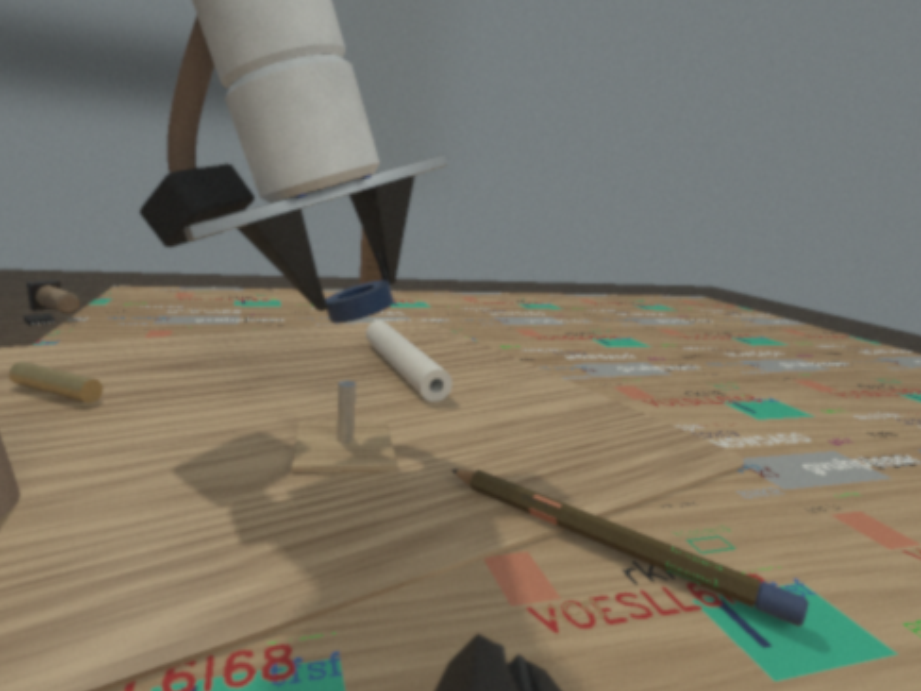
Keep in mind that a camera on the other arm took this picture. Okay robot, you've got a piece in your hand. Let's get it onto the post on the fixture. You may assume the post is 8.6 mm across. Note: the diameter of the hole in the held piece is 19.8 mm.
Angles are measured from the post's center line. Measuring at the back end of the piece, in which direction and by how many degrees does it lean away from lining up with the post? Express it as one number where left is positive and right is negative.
+19°
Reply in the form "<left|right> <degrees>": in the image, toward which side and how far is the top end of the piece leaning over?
left 19
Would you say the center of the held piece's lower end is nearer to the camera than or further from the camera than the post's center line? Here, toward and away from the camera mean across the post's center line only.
Further
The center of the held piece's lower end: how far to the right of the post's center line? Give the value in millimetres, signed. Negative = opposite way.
6
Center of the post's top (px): (347, 383)
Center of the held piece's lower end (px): (362, 311)
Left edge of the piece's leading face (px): (329, 320)
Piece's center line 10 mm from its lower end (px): (356, 293)
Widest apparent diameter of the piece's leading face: 67 px
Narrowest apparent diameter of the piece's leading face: 13 px
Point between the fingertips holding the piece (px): (357, 297)
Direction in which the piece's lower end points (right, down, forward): [0.27, 0.92, 0.30]
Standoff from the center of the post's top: 31 mm
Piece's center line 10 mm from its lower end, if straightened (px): (362, 292)
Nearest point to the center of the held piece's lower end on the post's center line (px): (349, 323)
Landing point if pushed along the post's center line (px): (360, 366)
